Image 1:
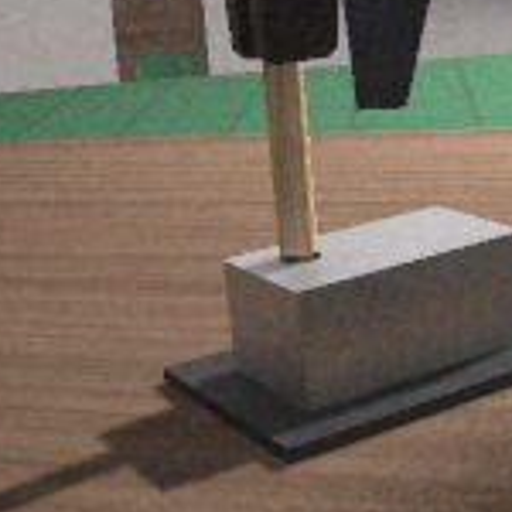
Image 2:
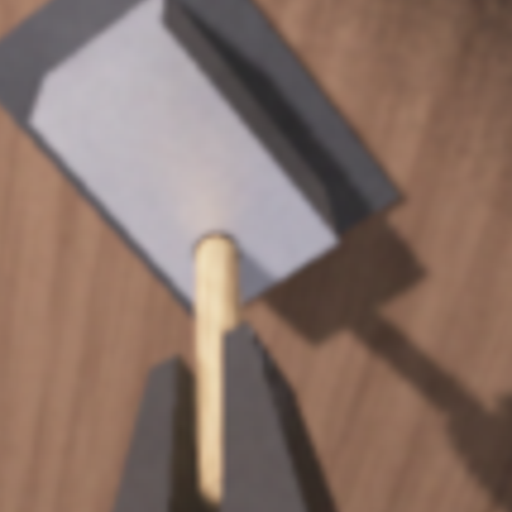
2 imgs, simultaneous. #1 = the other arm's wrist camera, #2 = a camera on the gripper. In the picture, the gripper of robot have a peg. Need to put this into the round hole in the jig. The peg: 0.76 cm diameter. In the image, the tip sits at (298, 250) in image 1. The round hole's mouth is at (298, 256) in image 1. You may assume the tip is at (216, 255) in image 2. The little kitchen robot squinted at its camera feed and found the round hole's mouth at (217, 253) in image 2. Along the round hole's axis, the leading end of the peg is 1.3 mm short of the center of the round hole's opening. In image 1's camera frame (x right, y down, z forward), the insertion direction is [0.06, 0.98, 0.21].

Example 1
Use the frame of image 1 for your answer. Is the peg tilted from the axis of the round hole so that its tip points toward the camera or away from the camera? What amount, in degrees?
0°

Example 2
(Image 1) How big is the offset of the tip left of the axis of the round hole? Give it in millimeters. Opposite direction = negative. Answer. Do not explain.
-0.2
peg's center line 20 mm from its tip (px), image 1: (289, 151)
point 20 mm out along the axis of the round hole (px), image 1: (288, 157)
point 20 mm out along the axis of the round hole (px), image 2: (219, 310)
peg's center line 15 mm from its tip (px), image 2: (219, 297)
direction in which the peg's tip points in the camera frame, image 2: [0.00, -0.44, 0.90]
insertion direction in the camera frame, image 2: [0.00, -0.44, 0.90]
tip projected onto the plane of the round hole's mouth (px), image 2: (216, 252)
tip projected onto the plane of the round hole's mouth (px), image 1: (299, 256)
